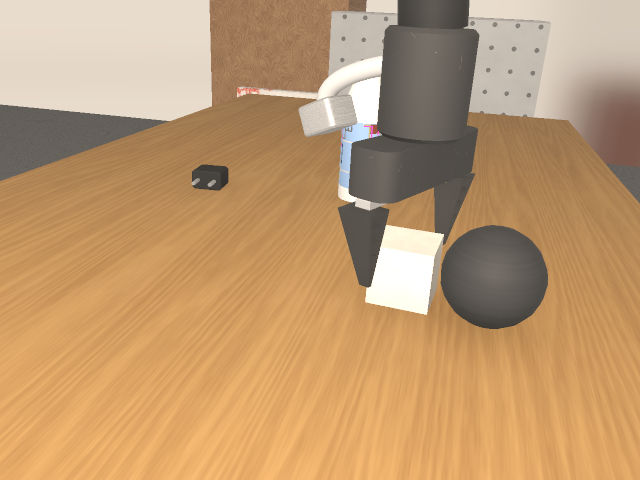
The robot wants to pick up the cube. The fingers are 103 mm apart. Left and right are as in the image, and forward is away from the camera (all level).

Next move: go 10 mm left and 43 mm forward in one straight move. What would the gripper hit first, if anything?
Nothing
